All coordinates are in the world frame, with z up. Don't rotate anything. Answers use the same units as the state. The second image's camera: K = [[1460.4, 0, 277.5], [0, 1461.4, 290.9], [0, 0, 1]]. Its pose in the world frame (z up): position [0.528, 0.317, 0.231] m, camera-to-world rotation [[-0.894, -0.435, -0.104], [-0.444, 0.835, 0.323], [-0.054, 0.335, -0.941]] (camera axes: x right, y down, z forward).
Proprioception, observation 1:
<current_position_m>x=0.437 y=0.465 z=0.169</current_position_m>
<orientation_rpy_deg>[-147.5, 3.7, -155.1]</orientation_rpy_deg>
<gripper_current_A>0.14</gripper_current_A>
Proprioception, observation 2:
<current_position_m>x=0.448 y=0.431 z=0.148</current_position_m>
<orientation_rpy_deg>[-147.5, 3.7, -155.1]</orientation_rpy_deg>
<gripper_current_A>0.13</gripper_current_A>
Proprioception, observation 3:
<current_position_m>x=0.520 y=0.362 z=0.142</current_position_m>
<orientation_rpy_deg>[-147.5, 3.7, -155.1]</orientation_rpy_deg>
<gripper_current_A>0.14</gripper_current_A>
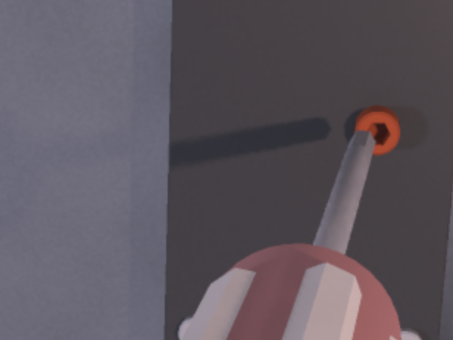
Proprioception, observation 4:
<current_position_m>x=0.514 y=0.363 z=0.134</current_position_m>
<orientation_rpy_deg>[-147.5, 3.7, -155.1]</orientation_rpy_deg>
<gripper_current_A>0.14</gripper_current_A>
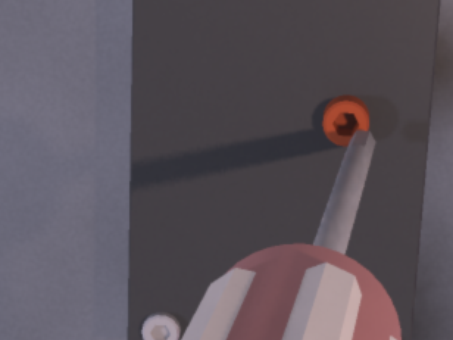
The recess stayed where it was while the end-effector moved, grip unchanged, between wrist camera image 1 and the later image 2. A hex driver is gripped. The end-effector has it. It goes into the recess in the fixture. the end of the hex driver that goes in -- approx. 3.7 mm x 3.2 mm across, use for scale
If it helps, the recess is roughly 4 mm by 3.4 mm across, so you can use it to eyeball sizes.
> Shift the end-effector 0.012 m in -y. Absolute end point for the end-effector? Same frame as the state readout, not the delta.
x=0.514 y=0.351 z=0.134

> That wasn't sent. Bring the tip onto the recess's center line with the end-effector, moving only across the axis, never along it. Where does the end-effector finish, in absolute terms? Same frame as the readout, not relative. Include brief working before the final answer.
Now at x=0.514 y=0.363 z=0.134
Move by x=0.003 y=-0.001 z=0.000
x: 0.514 + 0.003 = 0.517
y: 0.363 - 0.001 = 0.362
z: 0.134 + 0.000 = 0.134
Final answer: x=0.517 y=0.362 z=0.134

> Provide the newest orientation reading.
[-147.5, 3.7, -155.1]
